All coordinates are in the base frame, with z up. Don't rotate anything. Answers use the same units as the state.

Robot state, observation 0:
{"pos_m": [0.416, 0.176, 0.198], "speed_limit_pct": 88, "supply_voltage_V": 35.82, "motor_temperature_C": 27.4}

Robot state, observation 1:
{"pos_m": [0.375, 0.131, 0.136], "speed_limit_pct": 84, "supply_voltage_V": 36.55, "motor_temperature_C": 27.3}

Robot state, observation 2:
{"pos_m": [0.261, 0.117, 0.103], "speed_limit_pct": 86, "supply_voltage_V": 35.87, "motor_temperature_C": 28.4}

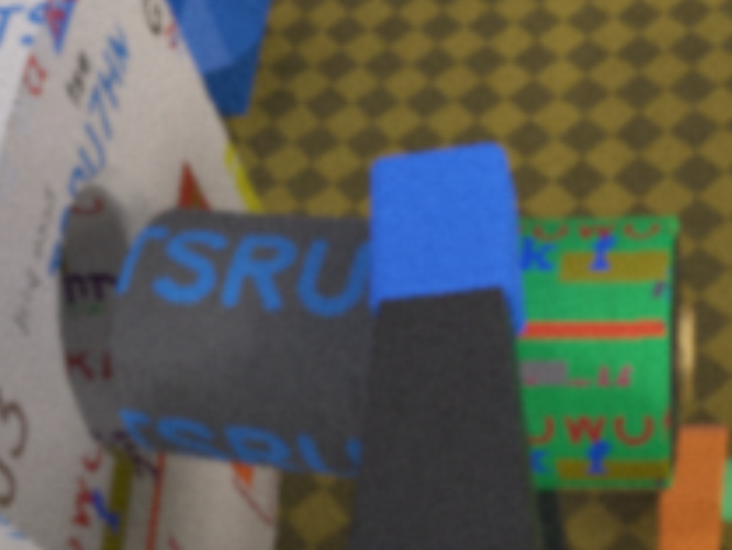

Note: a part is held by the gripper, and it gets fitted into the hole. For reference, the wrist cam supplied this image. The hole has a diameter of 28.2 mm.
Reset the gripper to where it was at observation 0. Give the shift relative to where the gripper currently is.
[0.155, 0.059, 0.095]
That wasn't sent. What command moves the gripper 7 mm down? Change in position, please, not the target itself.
[0.000, 0.000, -0.007]
